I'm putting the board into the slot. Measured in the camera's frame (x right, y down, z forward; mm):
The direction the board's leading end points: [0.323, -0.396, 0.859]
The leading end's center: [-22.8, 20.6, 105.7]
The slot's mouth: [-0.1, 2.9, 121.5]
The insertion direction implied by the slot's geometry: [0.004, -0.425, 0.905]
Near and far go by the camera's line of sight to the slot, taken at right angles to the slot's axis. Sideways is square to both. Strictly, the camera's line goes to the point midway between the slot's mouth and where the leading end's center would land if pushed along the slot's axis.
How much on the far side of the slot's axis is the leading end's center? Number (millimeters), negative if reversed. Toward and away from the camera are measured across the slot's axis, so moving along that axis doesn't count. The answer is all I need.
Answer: 13.6
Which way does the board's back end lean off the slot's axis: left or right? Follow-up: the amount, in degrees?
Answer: 18.3° left
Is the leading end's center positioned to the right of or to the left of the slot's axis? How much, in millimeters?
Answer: 20.3 mm left
